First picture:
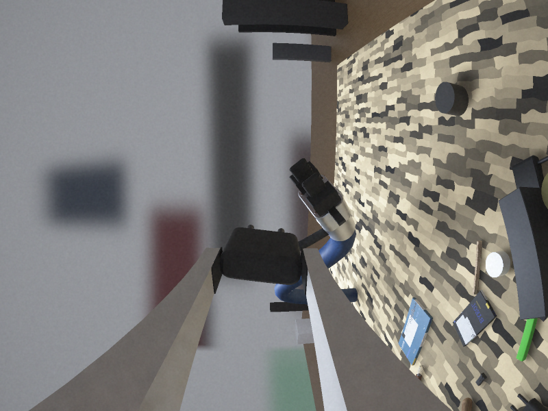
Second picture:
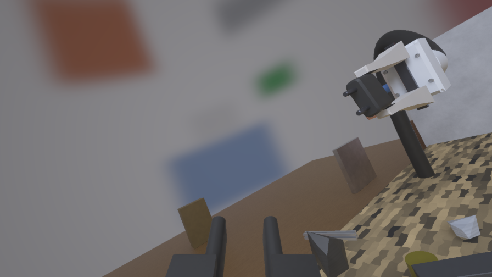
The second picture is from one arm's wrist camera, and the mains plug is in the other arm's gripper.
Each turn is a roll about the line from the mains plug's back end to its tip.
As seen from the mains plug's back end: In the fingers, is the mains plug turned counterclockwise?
No

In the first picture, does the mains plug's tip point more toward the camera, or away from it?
Away
